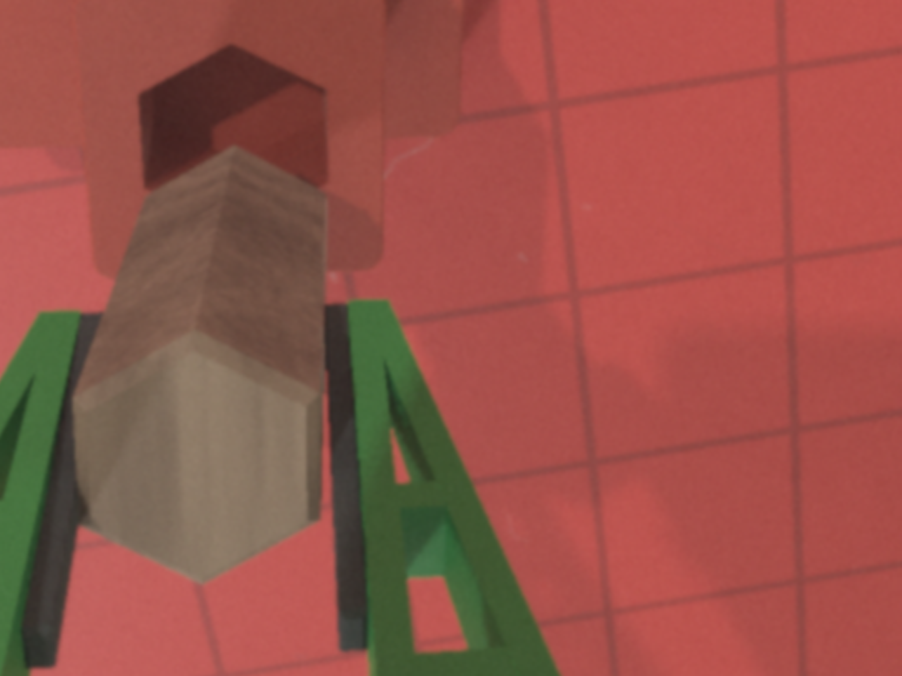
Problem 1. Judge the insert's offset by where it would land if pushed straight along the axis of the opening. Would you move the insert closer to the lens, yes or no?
Yes

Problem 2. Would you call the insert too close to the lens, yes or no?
No

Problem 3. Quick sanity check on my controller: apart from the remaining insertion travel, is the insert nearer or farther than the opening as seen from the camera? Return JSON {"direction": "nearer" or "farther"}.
{"direction": "farther"}

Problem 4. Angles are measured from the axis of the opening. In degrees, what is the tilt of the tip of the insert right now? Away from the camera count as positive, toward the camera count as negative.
+12°

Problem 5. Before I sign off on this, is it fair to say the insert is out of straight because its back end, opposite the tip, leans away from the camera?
No

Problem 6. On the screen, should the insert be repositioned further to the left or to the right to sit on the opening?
It should be repositioned further to the left.

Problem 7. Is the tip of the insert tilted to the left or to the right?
The tip is tilted to the right.
